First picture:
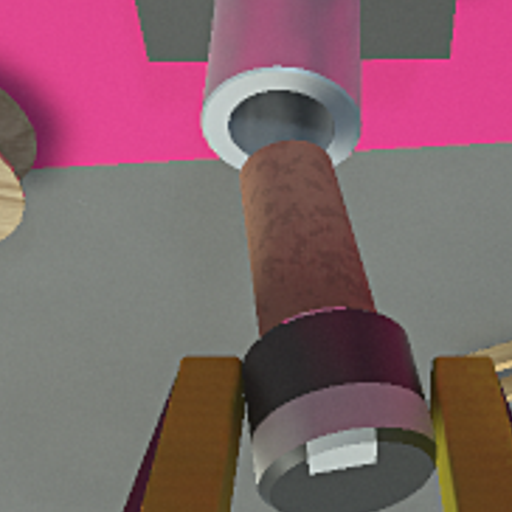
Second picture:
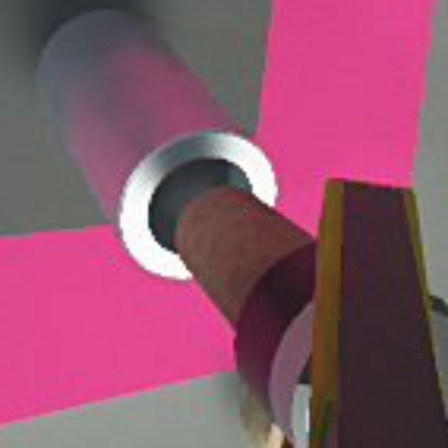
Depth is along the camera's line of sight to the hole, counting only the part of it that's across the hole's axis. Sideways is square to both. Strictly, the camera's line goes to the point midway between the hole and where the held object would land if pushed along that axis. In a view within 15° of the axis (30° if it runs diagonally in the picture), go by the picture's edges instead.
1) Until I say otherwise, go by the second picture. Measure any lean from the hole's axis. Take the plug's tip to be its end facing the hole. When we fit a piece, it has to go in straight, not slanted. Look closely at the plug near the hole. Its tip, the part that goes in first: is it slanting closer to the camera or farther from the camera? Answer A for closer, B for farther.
B
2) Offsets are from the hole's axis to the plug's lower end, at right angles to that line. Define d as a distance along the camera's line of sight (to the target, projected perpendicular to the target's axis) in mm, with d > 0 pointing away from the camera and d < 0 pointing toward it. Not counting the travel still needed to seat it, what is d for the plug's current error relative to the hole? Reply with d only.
-0.9
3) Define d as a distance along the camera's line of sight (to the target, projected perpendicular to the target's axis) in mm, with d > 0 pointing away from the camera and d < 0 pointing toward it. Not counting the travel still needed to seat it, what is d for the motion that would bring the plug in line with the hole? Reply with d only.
0.9
